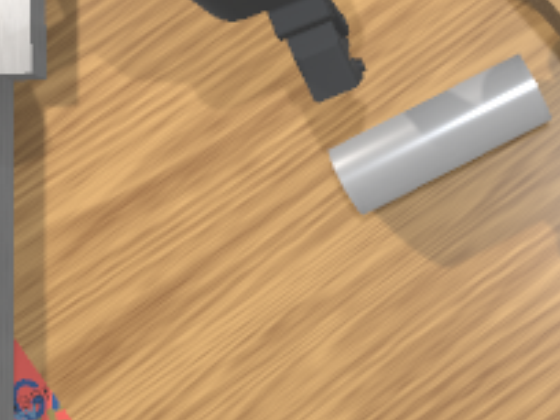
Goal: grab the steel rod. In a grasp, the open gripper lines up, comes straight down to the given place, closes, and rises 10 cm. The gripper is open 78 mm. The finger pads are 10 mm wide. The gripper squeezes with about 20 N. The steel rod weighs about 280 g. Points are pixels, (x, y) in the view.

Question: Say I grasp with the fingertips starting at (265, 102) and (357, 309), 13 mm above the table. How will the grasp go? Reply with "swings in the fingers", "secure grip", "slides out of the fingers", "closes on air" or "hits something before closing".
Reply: closes on air
